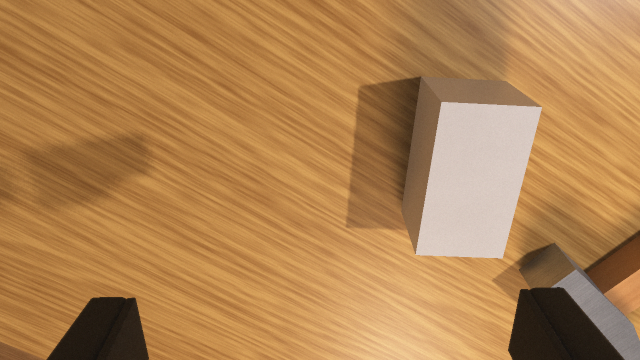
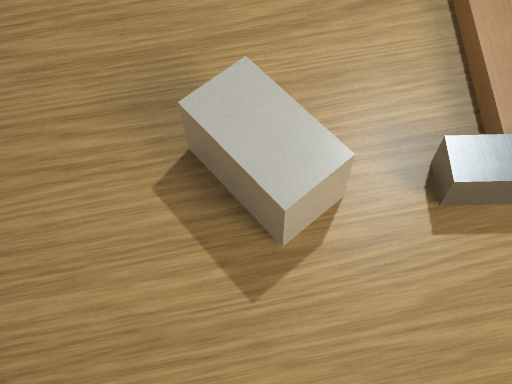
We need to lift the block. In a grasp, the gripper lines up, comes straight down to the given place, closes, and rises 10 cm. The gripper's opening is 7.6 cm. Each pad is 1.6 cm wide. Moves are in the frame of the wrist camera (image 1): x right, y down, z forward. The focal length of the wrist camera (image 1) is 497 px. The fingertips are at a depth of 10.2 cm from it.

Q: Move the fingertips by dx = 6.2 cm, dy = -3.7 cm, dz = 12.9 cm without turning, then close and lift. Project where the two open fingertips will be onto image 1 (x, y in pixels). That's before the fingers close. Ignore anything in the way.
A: (374, 165) and (537, 161)

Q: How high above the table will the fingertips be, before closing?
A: 1.6 cm

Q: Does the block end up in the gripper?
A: Yes

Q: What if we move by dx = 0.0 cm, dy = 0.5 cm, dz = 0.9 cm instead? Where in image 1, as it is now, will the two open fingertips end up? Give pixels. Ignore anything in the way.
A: (157, 337) and (497, 329)

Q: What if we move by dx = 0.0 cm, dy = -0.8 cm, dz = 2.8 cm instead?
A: (180, 264) and (472, 258)
